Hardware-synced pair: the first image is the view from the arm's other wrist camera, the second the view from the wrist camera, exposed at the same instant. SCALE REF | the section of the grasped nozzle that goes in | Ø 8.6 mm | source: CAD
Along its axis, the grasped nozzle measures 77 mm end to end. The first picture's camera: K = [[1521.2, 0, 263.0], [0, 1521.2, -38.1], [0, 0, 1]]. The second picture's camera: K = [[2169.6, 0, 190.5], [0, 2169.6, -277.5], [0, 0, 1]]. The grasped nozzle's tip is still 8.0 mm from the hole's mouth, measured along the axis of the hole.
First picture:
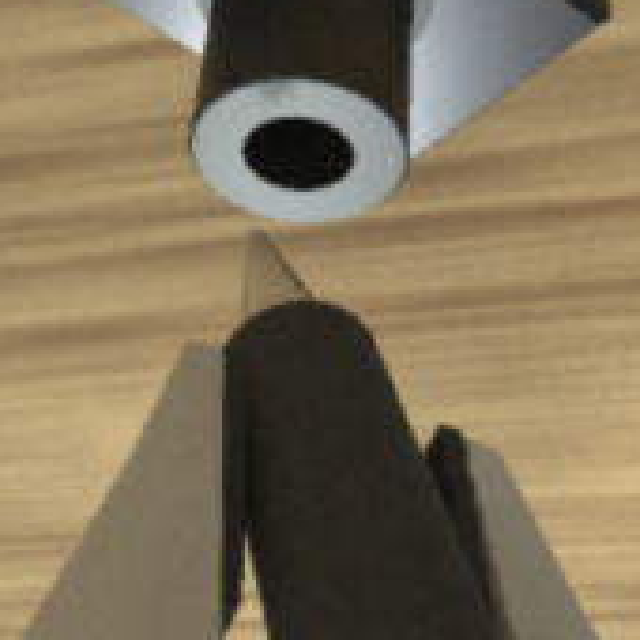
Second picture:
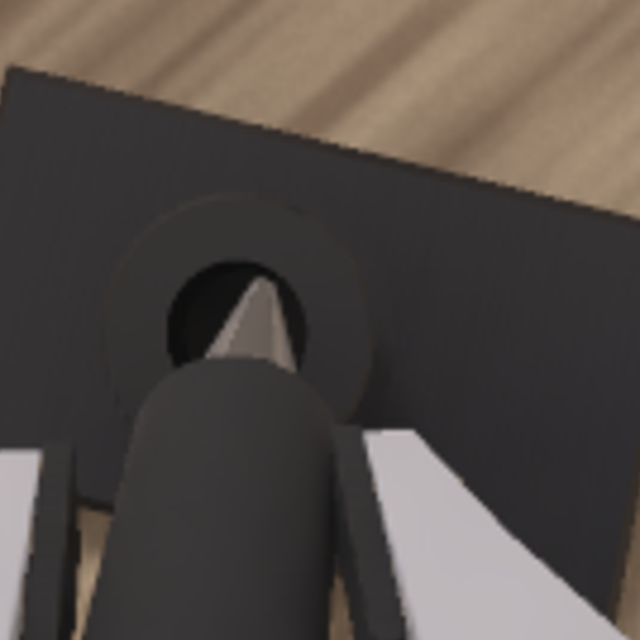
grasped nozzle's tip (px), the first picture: (254, 237)
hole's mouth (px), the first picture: (298, 154)
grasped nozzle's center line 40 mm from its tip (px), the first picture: (357, 563)
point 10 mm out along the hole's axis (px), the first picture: (289, 248)
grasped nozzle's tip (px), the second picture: (262, 290)
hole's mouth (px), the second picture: (236, 332)
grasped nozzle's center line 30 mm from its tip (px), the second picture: (221, 547)
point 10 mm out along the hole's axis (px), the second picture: (229, 331)
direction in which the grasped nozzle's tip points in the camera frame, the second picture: [0.11, -0.20, 0.97]
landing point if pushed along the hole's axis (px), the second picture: (266, 293)
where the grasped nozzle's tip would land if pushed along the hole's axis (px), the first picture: (263, 163)
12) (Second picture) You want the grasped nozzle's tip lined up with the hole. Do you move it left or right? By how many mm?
left, 2.1 mm
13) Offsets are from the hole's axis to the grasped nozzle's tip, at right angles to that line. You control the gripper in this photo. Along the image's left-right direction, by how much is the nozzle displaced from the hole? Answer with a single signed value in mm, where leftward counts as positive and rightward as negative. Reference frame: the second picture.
-2.1 mm
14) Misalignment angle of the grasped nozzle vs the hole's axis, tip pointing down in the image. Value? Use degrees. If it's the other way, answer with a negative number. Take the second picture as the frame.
-27
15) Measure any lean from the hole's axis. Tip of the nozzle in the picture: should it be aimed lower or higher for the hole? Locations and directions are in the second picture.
lower
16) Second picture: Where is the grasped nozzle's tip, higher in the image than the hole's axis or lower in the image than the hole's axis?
higher
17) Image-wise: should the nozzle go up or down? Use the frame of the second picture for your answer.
Down
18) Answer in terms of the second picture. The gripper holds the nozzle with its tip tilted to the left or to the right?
The tip is tilted to the right.
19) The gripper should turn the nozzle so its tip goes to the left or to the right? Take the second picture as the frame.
So the tip goes to the left.
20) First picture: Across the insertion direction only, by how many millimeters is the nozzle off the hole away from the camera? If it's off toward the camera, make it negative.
+1.7 mm
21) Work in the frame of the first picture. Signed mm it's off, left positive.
2.9 mm
